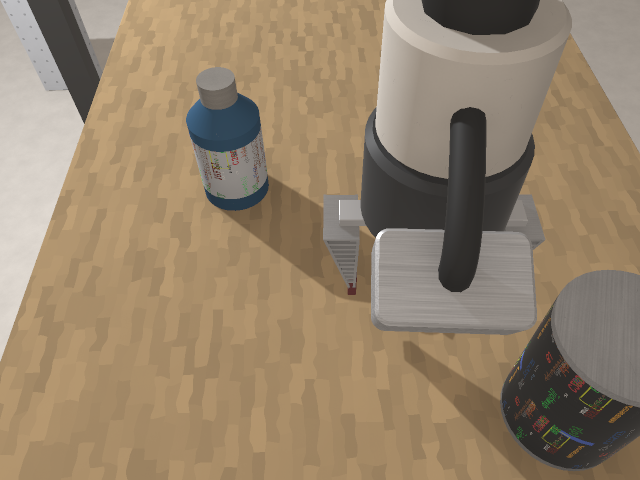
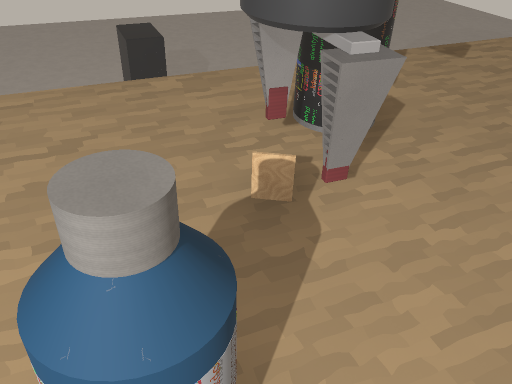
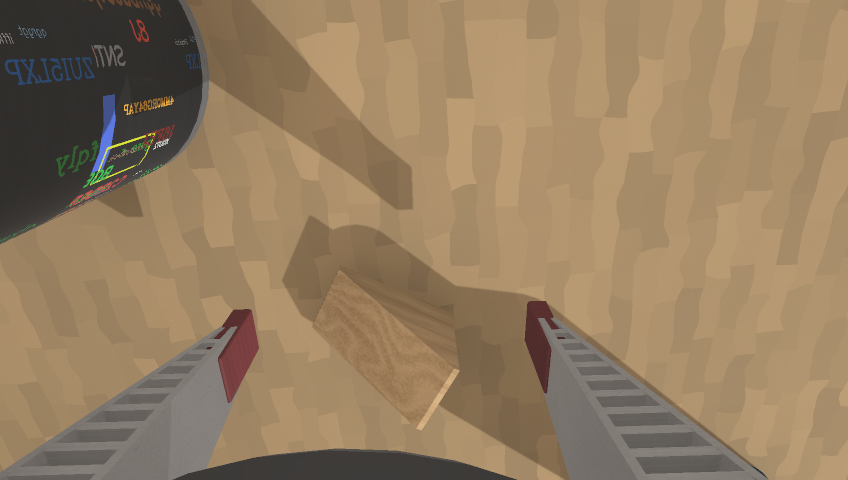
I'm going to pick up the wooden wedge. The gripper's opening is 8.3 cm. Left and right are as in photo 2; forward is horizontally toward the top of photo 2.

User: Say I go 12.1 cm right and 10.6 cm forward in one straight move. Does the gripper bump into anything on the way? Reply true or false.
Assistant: true
